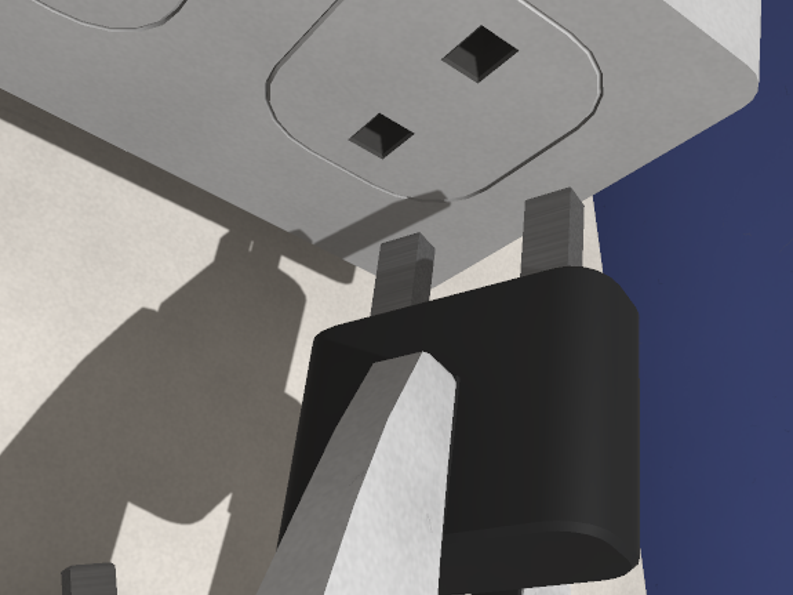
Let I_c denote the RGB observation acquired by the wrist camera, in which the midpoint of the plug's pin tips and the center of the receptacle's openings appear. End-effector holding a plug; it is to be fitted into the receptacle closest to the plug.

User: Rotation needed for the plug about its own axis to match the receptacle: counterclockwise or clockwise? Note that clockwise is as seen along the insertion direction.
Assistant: counterclockwise

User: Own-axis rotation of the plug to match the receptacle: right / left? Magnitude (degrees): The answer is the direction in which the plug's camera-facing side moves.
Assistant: 22° left

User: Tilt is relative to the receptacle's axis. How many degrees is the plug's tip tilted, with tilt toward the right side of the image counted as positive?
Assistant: -3°

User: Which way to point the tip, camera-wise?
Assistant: Toward the camera.

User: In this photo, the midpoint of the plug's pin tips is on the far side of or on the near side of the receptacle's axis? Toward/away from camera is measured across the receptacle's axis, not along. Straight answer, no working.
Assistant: far side

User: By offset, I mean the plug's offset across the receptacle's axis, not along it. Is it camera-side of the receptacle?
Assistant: No.

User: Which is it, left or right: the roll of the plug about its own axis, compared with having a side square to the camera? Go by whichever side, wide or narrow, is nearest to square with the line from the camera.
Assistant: left
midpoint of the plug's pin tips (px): (478,222)
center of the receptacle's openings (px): (427,98)
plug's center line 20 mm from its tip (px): (466,353)
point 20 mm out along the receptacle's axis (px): (400,228)
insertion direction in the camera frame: [0.15, -0.89, 0.43]
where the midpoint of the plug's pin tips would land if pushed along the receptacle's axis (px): (490,152)
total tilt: 5°
